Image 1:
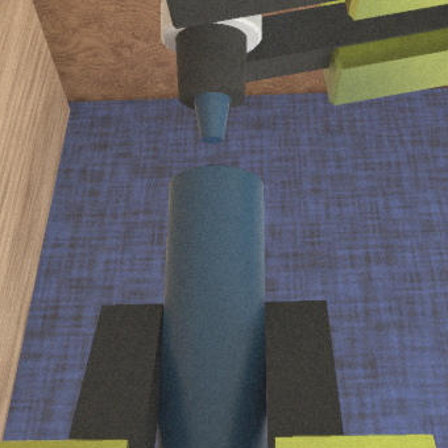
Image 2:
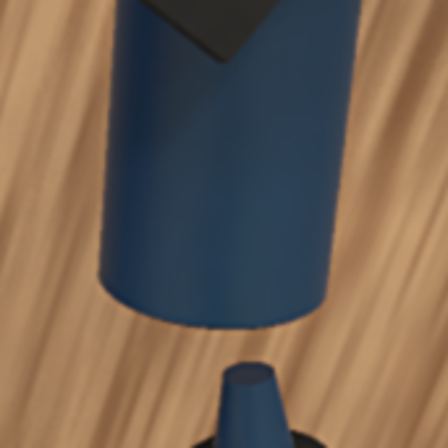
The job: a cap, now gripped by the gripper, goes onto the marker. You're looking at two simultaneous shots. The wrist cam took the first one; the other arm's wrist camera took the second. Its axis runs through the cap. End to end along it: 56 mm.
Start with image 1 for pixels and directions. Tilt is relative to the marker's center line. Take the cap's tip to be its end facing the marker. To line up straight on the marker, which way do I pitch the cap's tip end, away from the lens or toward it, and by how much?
Toward the lens, 8.7°

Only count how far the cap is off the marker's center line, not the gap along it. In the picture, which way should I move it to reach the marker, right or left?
left

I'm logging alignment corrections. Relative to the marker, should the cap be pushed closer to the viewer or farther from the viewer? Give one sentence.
It should be pushed closer to the viewer.

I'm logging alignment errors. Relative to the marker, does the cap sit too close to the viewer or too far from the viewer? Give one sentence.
It sits too far from the viewer.

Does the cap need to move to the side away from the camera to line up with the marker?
No
